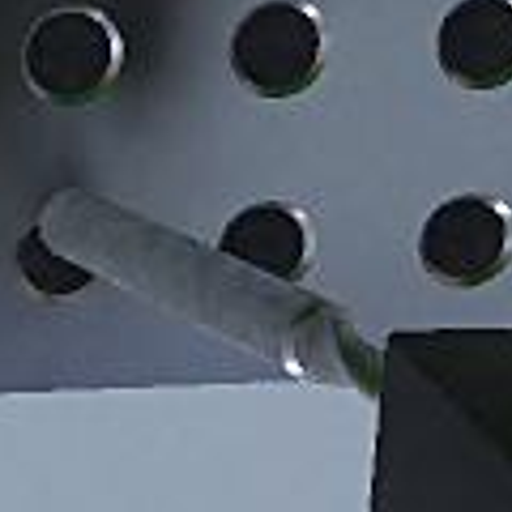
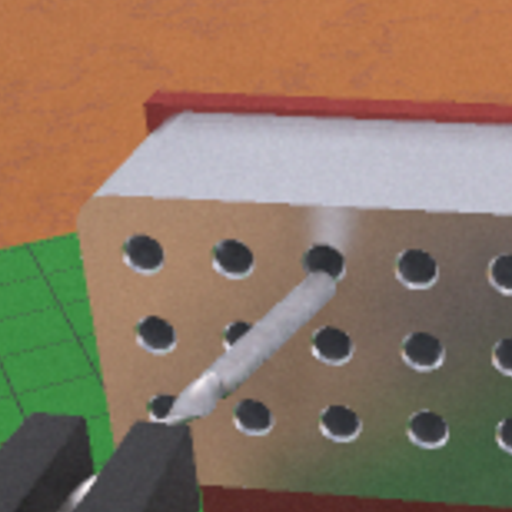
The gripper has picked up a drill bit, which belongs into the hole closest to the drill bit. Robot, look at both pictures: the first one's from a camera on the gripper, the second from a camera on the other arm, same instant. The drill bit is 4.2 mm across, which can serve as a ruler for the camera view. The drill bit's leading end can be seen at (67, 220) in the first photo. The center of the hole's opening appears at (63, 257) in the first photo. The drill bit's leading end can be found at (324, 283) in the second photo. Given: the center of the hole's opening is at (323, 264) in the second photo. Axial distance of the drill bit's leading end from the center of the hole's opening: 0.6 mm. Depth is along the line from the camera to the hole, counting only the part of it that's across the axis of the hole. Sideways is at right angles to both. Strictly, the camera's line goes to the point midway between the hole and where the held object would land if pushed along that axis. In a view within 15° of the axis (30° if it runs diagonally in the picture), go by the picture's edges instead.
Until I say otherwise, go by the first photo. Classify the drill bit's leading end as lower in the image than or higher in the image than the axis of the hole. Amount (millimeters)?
Higher, 2.5 mm
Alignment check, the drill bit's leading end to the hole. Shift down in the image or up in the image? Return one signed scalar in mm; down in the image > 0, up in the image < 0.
+2.5
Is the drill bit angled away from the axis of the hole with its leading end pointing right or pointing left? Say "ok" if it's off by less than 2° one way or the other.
Left
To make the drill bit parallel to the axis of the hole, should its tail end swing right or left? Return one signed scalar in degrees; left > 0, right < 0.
+14
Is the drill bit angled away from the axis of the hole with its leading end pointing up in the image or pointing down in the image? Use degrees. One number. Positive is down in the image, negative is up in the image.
+2
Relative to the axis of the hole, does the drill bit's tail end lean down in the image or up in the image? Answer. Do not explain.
Up
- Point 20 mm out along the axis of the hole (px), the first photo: (159, 371)
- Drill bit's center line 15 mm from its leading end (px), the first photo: (202, 285)
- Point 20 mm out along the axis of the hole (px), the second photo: (277, 340)
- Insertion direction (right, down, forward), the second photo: [0.15, -0.45, 0.88]
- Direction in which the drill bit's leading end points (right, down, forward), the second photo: [0.39, -0.45, 0.80]
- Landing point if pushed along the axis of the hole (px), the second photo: (325, 281)
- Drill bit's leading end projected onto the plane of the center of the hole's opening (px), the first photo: (65, 217)
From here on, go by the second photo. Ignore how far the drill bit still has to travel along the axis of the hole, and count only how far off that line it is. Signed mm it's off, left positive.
-1.3 mm
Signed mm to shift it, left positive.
1.3 mm
